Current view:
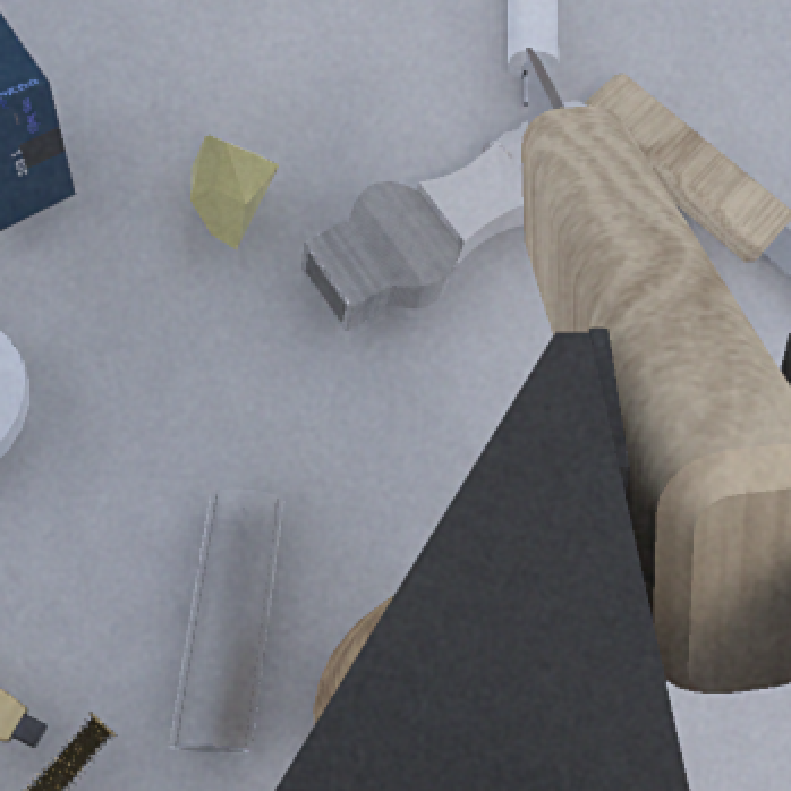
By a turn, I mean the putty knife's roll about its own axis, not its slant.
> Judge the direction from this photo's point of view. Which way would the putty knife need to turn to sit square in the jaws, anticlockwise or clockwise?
clockwise
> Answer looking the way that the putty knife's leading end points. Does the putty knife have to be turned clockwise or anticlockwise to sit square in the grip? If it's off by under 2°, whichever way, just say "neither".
clockwise
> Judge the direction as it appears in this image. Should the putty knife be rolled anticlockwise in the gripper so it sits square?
no
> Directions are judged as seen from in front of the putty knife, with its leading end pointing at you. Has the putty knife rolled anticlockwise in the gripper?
no
